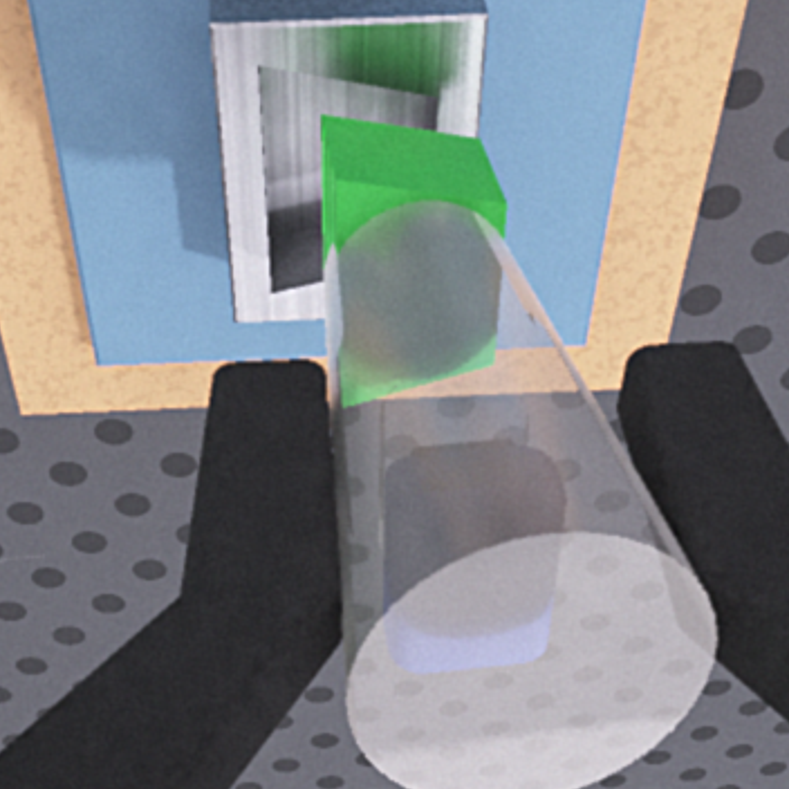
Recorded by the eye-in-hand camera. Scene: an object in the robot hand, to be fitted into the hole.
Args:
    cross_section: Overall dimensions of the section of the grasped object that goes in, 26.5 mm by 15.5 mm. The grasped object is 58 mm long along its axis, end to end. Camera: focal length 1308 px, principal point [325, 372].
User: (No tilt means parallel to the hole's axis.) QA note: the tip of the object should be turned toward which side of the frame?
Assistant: Right

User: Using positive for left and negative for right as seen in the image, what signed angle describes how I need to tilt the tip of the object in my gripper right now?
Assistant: -4°

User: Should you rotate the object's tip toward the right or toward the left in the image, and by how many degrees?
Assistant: Toward the right, 4°

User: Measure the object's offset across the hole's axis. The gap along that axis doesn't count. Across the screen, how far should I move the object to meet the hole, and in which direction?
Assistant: 4.5 mm to the left

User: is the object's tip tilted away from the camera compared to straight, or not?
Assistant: yes

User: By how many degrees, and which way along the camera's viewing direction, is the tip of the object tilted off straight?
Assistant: 4° away from the camera
